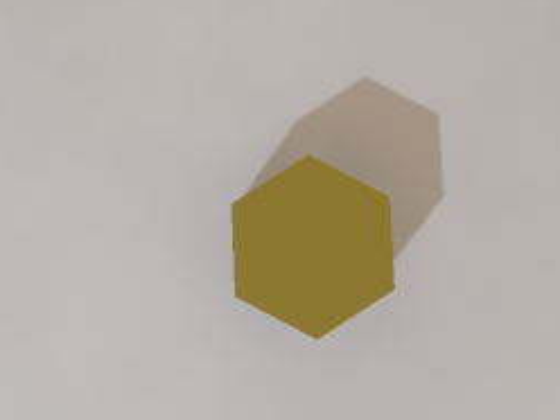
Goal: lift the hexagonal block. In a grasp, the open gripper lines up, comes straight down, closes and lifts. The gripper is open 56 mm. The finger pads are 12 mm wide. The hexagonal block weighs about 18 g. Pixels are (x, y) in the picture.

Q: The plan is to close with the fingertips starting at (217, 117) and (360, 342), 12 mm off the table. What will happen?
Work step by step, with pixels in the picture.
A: Way in: clear.
The fingers overlap it by 11 mm from their tips.
Width at the pads: 30 mm
Once gripped, the pads press on it head-on.
Weight: about 18 g
Center of mass: (310, 243), 2 mm horizontally from the middle of where it's gripped
The pads can hold that.
Answer: It's held firmly, and lifts cleanly.
